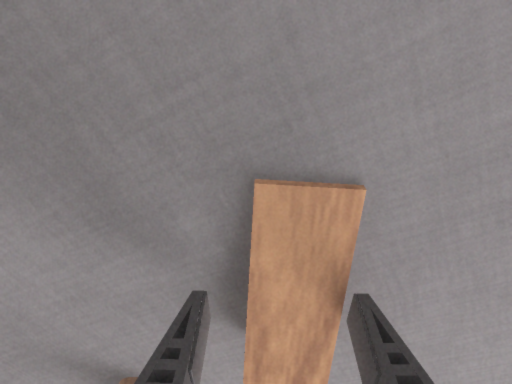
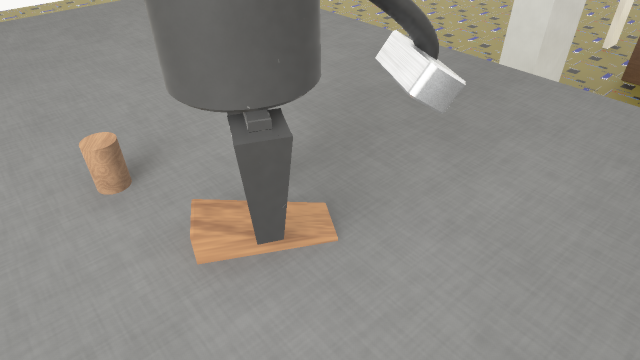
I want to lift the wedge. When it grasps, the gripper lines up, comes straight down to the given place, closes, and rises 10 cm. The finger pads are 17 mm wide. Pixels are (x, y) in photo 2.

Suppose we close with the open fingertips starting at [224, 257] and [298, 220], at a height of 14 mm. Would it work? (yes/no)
no
